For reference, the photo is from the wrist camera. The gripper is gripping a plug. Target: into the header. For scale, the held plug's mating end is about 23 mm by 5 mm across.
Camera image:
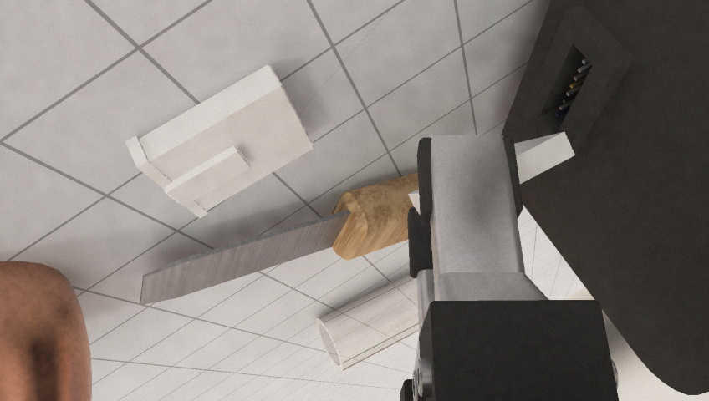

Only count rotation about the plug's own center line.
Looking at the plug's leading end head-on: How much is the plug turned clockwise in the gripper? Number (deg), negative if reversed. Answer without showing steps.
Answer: -28
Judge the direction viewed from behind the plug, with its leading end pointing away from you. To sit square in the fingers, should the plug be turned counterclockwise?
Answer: yes
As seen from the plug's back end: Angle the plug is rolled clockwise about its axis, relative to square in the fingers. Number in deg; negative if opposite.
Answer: +28
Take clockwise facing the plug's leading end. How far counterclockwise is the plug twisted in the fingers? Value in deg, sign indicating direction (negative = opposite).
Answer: +28
